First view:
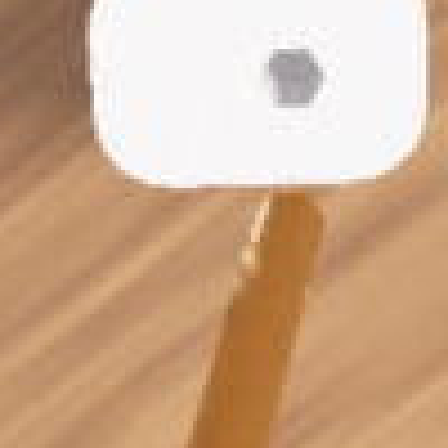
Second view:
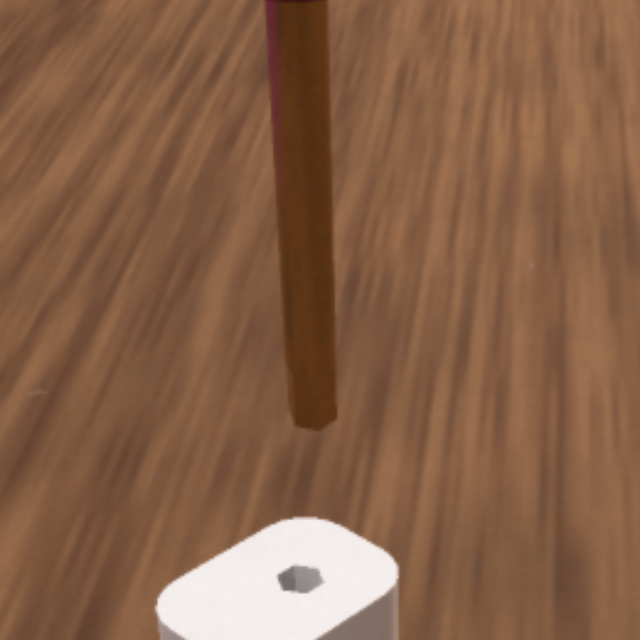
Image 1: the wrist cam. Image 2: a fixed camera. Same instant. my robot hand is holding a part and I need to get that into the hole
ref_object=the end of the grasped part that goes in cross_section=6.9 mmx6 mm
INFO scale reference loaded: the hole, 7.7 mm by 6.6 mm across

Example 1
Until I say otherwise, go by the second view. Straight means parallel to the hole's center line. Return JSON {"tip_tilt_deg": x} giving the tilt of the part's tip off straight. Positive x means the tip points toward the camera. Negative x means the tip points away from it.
{"tip_tilt_deg": -11}

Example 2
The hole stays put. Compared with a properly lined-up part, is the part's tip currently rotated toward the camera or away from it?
The tip is rotated 11° away from the camera.

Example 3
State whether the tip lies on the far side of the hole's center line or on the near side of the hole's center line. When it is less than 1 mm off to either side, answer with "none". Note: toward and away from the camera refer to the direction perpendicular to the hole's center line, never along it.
near side
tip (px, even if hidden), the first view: [291, 216]
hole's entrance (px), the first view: [291, 77]
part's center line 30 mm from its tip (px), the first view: [246, 382]
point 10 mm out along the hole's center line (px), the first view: [291, 108]
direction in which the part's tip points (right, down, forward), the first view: [0.20, -0.57, 0.80]
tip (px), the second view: [312, 416]
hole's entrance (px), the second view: [300, 579]
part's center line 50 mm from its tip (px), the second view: [299, 80]
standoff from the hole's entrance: 30 mm
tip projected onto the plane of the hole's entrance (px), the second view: [319, 589]
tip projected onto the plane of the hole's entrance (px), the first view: [293, 113]

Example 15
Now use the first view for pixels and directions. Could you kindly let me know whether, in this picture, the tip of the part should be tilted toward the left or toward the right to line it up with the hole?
The tip should be tilted toward the left.
